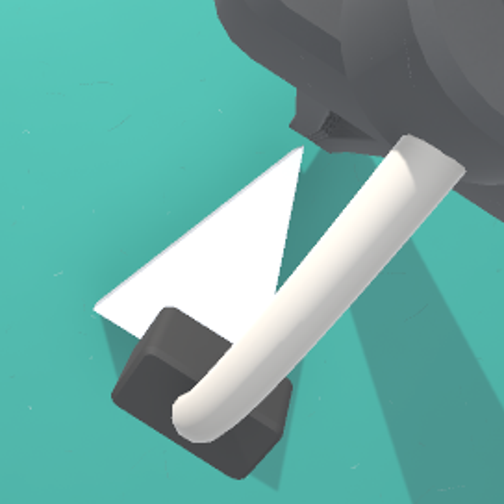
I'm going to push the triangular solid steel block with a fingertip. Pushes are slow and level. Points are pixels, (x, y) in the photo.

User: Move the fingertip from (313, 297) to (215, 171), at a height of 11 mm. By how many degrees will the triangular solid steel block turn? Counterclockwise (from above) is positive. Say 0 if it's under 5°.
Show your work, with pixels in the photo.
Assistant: In the photo, it goes mostly up.
The center of mass is at (214, 284).
The push's line passes right of the center of mass.
Pushing up, right of the center of mass, turns it counterclockwise.
Answer: 39
